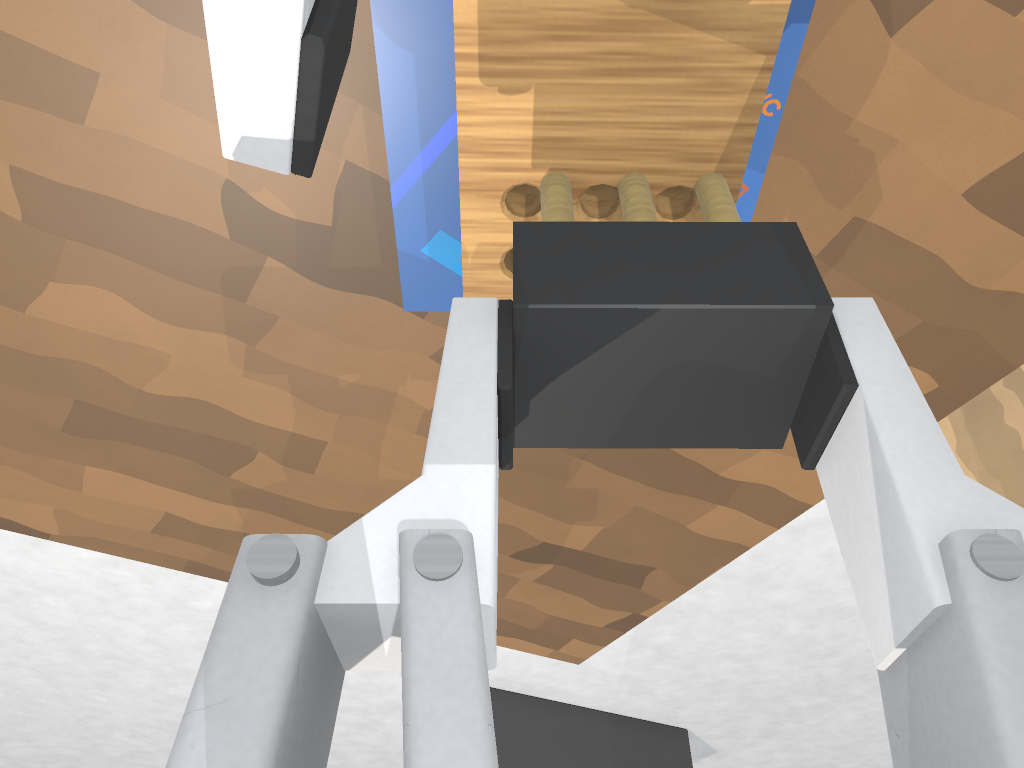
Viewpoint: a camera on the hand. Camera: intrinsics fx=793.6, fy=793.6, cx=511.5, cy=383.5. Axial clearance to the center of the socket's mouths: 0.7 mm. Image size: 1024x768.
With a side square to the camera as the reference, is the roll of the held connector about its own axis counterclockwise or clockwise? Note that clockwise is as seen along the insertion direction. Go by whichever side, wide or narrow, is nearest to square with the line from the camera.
clockwise
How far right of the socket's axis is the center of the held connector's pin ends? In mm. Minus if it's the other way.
5.5
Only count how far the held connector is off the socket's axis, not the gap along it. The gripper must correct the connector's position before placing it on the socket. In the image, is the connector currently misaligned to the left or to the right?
To the right
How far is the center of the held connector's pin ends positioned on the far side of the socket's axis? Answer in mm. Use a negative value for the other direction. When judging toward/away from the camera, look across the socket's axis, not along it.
-2.6
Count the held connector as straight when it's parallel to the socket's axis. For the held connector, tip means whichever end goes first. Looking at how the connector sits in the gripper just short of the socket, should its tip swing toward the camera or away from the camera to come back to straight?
Its tip should swing 3° toward the camera.
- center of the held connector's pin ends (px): (629, 219)
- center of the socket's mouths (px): (596, 235)
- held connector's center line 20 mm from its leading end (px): (643, 296)
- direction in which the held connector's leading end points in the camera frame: [0.00, -0.70, 0.72]
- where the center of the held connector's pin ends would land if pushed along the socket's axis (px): (628, 216)
